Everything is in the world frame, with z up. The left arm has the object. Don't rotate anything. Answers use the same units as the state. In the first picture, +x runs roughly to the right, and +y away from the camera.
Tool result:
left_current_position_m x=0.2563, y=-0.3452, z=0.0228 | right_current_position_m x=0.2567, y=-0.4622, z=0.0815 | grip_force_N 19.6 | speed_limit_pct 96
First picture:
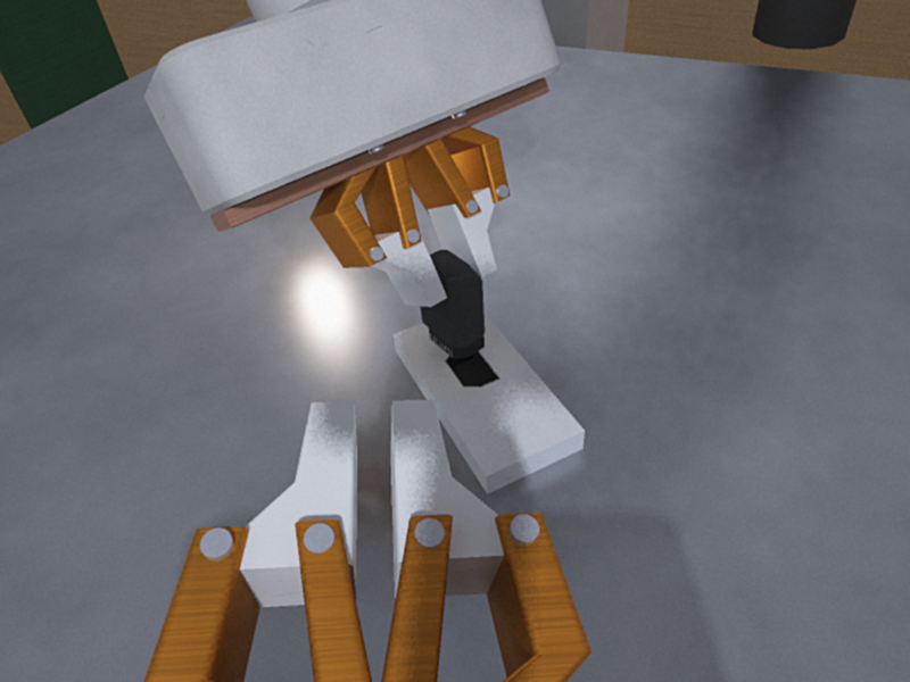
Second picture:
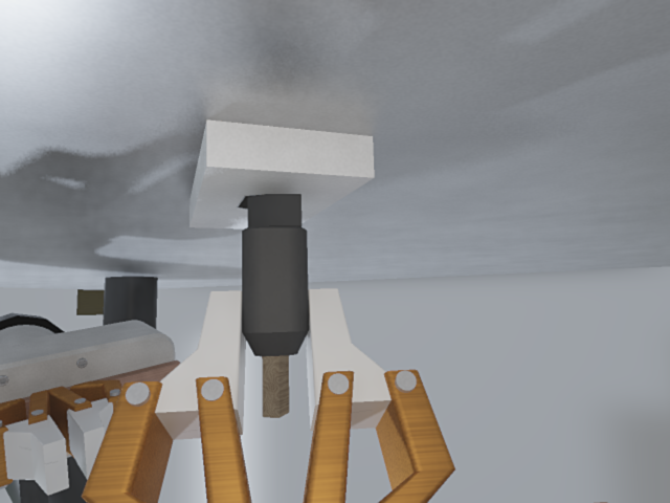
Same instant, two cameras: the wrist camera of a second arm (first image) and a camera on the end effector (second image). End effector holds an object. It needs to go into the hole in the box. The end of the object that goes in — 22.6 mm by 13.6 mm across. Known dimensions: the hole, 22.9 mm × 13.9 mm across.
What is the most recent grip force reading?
19.6 N
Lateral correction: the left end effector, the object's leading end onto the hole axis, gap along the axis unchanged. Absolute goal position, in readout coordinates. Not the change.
x=0.2636, y=-0.3569, z=0.0228
